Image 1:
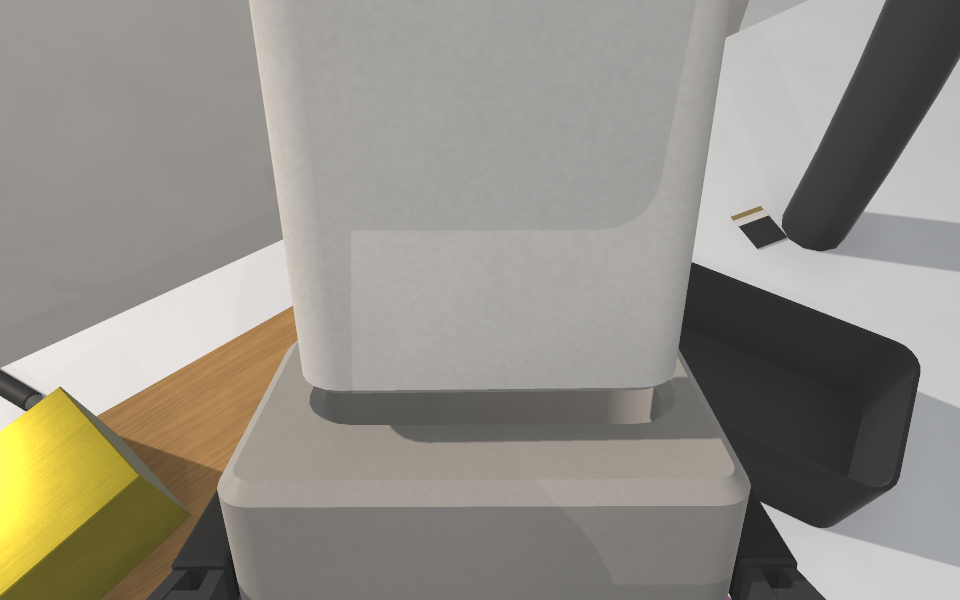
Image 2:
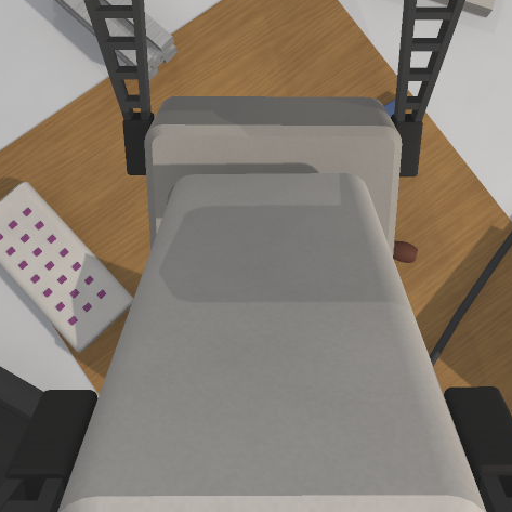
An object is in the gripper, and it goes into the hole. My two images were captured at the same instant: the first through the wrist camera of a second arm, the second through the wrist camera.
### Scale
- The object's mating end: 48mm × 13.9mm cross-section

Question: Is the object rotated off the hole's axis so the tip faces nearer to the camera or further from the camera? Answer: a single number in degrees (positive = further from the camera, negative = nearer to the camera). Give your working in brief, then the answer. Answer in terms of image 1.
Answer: If it were straight, the object would be seen about 59° from end-on
It's seen about 57° from end-on
Its tail end leans 59 - 57 = 2° nearer to the camera, so its tip points further from the camera
So: 2
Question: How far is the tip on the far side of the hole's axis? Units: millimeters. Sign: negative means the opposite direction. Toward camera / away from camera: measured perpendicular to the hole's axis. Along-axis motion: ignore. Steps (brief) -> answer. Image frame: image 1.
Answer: Image 1: tip at (488, 367), hole at (492, 387)
Image 2: tip at (269, 198), hole at (267, 209)
Let g be the gap along the axis, d the offset away from image 1's camera, and s the offset to the right in image 1
s ≈ -0.4 mm
In image 1 it looks 2.7 mm out along the axis: 0.84 g + 0.54 d = 2.7
In image 2 it looks -2.6 mm out along the axis: 0.4 g + 0.92 d - 0.02 s = -2.6
Solving: g = 7.0 mm, d = -5.9 mm
So: -5.9
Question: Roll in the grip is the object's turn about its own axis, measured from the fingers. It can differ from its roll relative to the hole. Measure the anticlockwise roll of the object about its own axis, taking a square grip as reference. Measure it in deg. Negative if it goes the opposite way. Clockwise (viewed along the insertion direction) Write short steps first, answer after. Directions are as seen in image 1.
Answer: Across its tip, its midline runs from (317, 369) to (659, 365)
Square in the fingers, that would run from (317, 369) to (659, 365)
So it's rolled about 0°
So: 0
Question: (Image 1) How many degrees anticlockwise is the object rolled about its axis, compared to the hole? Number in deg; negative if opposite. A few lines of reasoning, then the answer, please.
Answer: Across its tip, its midline runs from (317, 369) to (659, 365)
Matched to the hole, that would run from (317, 367) to (660, 367)
So it's rolled about 1° anticlockwise
So: 1
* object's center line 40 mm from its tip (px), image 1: (490, 46)
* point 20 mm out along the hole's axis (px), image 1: (492, 259)
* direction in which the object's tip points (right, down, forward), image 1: [0.00, 0.89, 0.45]
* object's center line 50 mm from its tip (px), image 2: (270, 297)
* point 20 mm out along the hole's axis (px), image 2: (267, 243)
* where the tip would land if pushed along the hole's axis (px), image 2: (269, 188)
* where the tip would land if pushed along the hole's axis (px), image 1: (488, 411)
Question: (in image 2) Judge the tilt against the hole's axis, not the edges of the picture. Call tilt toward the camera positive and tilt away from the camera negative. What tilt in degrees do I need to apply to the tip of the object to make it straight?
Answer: +2°
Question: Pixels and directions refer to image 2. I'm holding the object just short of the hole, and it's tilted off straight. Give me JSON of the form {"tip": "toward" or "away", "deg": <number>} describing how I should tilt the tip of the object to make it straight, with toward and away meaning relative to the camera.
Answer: {"tip": "toward", "deg": 2}
